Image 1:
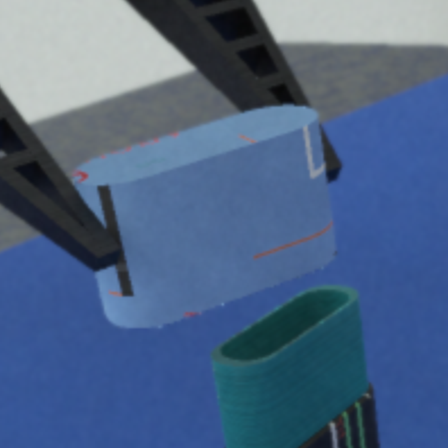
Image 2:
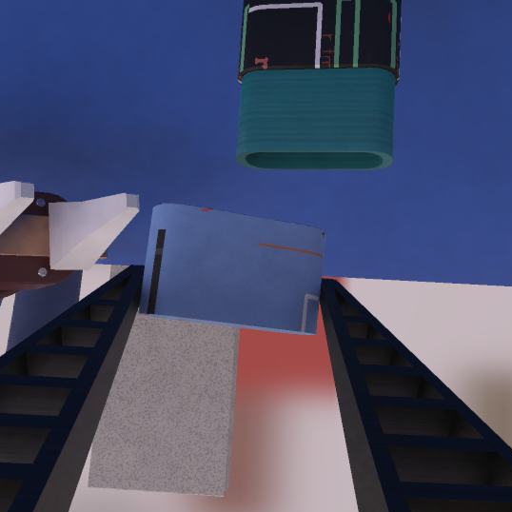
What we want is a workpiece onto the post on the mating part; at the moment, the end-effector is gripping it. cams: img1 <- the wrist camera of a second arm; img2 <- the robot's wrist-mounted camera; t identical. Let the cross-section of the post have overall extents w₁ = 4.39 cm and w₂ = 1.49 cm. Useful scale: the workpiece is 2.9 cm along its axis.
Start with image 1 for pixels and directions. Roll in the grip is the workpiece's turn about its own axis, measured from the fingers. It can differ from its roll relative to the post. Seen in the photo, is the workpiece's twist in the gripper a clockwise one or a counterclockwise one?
It's a clockwise twist.
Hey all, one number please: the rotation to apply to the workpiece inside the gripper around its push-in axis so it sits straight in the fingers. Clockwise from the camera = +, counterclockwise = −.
-12°
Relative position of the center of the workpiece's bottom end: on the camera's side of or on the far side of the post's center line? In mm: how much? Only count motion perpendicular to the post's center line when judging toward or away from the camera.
Camera's side, 16 mm
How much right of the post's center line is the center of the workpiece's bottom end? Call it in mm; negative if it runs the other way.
-12
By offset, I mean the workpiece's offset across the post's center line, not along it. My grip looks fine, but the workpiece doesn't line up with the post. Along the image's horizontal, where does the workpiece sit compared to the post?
To the left of it.
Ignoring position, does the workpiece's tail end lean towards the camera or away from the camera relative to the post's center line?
Towards
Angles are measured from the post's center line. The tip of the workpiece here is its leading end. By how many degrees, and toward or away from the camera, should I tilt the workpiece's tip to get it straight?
3 degrees, toward the camera.
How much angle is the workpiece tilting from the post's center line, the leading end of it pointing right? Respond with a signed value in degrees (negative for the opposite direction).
1
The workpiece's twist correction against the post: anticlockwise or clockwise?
The twist correction is anticlockwise.
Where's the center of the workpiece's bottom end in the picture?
(223, 281)
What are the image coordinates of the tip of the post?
(287, 322)
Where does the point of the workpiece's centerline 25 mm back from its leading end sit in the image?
(201, 163)
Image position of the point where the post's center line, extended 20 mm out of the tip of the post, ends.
(275, 237)
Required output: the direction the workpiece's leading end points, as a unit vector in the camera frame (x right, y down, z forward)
[0.17, 0.89, 0.42]
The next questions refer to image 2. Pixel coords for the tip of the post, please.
(313, 160)
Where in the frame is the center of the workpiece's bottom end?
(241, 222)
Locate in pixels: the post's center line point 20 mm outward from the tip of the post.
(309, 230)
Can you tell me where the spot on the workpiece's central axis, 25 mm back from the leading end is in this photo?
(231, 309)
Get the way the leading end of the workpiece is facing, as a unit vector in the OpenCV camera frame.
[0.11, -0.98, 0.14]
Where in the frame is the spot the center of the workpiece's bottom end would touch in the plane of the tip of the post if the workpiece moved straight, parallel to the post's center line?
(245, 162)
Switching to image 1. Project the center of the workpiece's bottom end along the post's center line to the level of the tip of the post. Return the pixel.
(235, 360)
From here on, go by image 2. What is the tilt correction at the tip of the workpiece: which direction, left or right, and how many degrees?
Left, 3°
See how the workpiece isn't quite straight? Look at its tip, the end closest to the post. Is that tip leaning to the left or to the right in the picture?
Right
